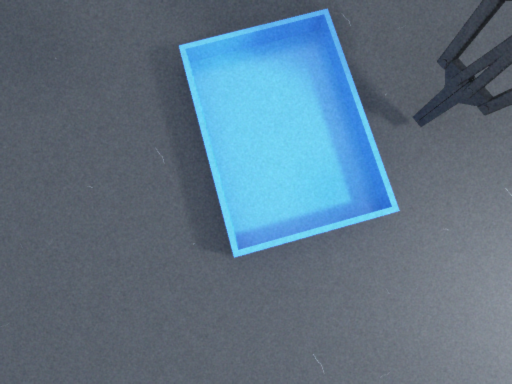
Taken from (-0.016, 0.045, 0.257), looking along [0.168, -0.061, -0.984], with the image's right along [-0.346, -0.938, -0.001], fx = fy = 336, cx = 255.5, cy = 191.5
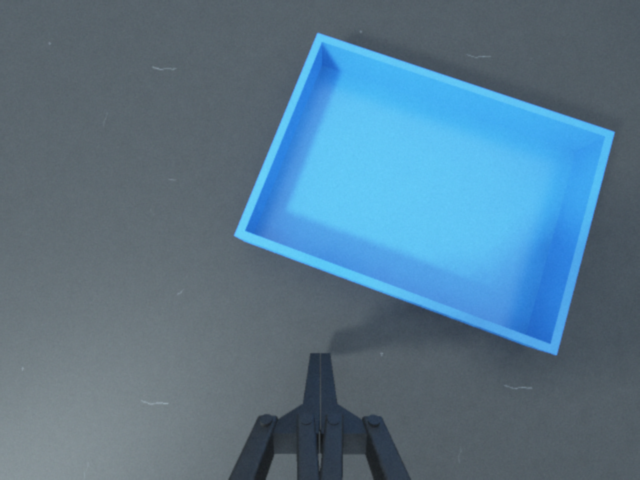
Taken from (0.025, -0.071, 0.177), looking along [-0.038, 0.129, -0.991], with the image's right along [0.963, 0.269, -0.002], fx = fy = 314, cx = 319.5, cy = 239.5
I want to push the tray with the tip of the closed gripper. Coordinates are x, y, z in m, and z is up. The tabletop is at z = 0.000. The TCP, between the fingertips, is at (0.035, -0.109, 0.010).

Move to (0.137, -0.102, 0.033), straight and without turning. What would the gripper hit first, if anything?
Nothing

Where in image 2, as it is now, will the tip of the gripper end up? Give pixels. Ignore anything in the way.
(552, 424)

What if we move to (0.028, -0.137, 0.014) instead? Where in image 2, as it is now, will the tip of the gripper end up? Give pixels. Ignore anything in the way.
(291, 415)
